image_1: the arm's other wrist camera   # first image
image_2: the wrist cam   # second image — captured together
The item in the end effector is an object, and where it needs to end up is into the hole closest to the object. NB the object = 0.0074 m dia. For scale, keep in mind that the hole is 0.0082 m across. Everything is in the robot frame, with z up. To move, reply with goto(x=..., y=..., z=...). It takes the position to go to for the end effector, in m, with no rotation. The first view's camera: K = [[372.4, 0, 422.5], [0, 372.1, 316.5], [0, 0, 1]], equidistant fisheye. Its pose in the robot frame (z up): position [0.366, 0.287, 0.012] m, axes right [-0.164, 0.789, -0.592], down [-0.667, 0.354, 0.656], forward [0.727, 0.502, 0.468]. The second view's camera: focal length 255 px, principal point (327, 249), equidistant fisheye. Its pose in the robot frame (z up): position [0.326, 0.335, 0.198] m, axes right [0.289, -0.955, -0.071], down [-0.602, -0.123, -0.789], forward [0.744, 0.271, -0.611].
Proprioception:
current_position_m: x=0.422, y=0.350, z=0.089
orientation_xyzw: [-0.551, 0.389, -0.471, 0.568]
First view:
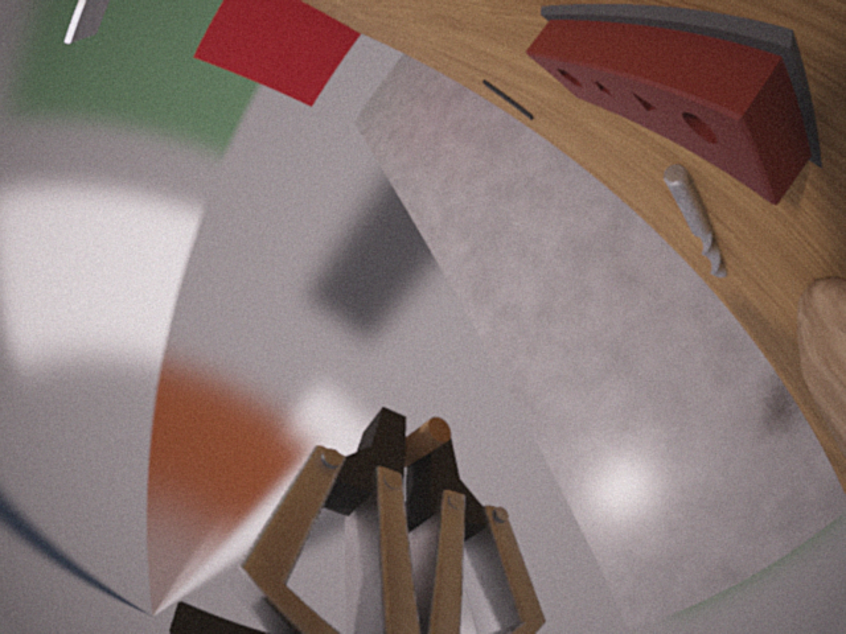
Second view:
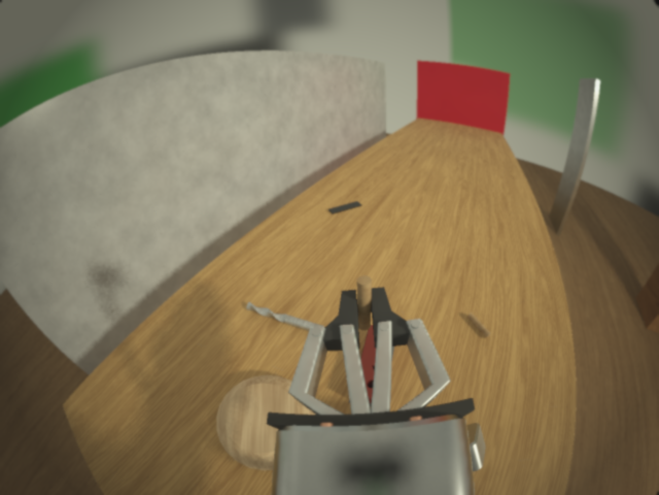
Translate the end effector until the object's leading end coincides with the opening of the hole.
goto(x=0.423, y=0.340, z=0.000)
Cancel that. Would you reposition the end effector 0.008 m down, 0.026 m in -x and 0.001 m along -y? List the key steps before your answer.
Now at x=0.422, y=0.350, z=0.089
Move by x=-0.026, y=-0.001, z=-0.008
x: 0.422 - 0.026 = 0.396
y: 0.350 - 0.001 = 0.349
z: 0.089 - 0.008 = 0.081
=> goto(x=0.396, y=0.349, z=0.081)
